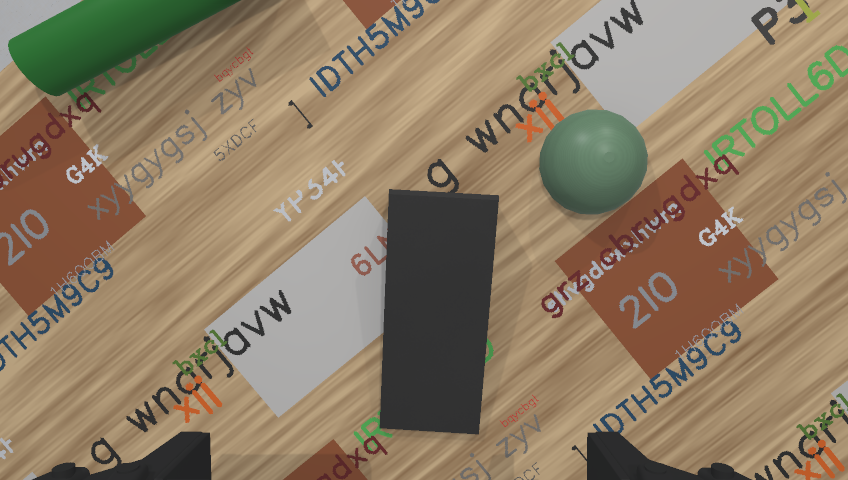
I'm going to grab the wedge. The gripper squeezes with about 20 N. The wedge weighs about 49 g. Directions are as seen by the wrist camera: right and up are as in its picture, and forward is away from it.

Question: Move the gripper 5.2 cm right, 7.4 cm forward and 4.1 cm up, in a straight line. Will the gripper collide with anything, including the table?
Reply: Yes.

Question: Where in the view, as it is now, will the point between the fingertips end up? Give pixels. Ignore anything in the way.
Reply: (527, 293)
